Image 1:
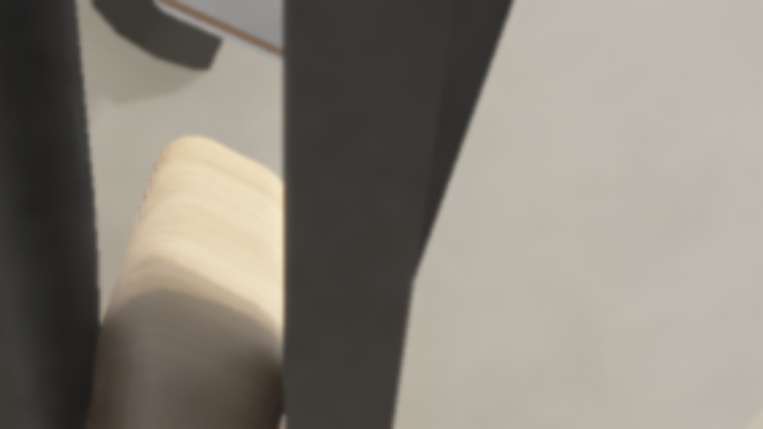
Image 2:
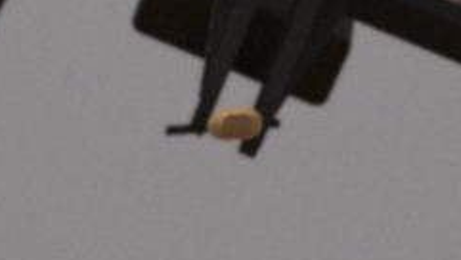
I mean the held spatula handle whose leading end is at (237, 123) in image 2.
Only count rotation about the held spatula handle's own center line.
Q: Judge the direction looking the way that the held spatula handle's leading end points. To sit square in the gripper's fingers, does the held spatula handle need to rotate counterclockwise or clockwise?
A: Counterclockwise

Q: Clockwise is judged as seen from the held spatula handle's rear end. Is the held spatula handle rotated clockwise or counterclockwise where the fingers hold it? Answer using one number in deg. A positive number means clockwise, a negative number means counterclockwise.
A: 26.2

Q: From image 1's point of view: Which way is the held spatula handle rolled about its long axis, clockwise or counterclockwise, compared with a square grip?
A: Clockwise
